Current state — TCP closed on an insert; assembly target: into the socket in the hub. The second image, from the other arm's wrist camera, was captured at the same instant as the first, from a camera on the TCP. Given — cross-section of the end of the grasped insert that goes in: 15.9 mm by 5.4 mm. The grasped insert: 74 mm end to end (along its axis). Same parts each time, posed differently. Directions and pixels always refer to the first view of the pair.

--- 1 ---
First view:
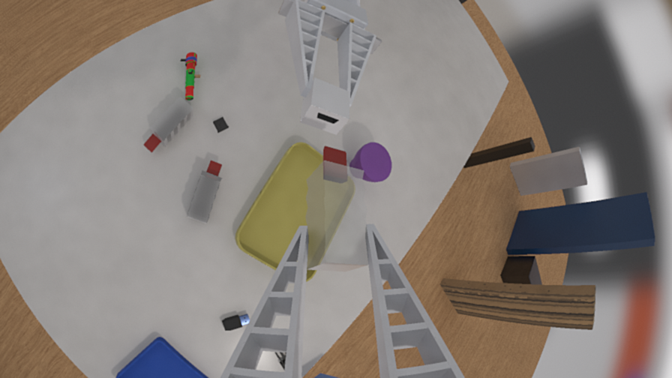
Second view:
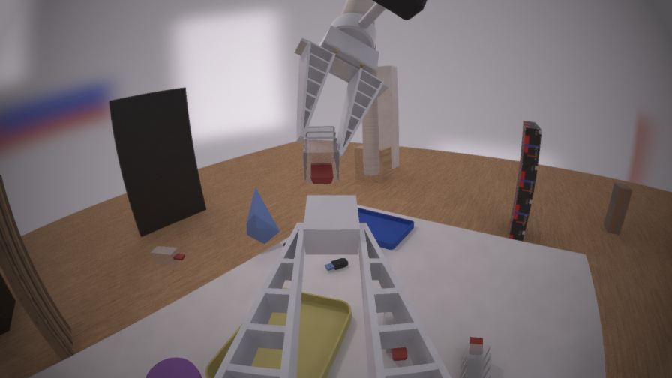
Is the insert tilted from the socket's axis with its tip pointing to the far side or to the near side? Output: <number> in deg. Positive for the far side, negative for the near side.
-2
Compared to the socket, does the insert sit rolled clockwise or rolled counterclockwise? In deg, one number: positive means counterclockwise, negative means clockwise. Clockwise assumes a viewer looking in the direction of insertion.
0
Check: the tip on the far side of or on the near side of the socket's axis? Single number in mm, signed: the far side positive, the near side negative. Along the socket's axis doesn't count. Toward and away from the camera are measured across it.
2
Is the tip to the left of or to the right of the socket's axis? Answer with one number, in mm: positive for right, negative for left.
5
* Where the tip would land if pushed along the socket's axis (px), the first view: (334, 121)
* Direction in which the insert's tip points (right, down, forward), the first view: [-0.02, -0.90, 0.44]

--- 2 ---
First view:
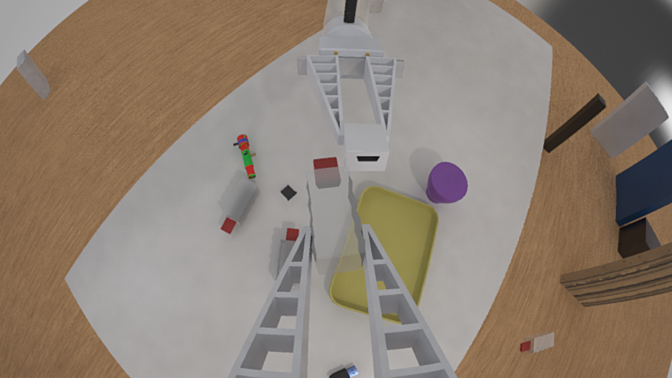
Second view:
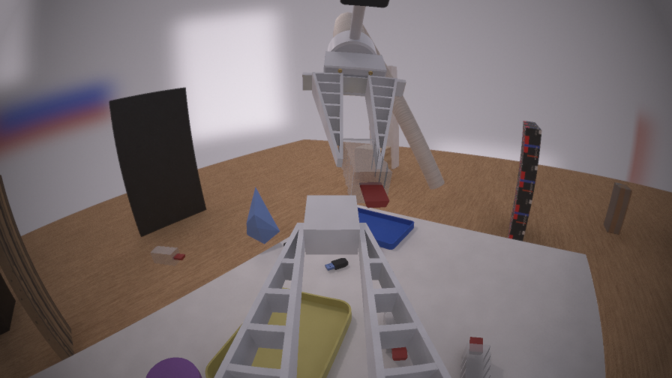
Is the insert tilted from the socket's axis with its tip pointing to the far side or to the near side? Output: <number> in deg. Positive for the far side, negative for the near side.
-1
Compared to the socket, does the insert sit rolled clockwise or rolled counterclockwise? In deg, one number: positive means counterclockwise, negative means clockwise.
3
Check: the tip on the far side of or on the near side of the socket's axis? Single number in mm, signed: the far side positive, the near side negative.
-3
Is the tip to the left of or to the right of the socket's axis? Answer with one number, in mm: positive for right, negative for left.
-29
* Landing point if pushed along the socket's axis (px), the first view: (324, 159)
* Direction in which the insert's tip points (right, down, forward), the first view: [-0.13, -0.79, 0.60]

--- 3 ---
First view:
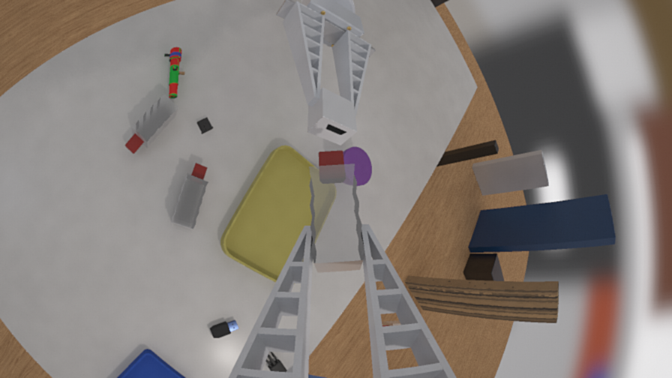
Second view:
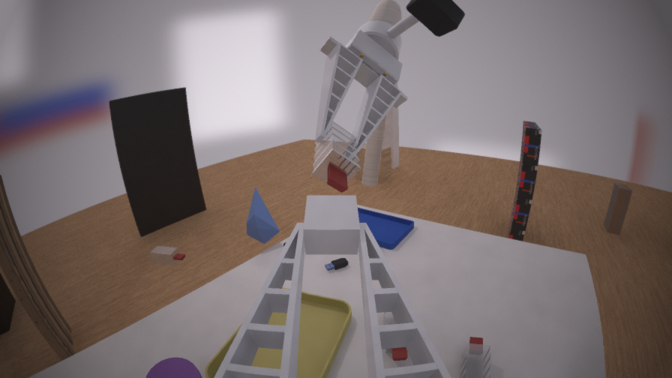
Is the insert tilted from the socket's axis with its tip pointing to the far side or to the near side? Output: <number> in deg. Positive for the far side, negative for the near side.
2
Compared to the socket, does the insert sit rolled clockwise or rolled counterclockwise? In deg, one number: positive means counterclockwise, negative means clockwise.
37
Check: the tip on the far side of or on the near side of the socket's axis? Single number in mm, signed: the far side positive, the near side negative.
-2
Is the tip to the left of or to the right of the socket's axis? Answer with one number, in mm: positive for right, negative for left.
-4
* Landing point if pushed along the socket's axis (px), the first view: (329, 128)
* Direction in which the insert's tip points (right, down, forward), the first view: [-0.07, -0.87, 0.49]
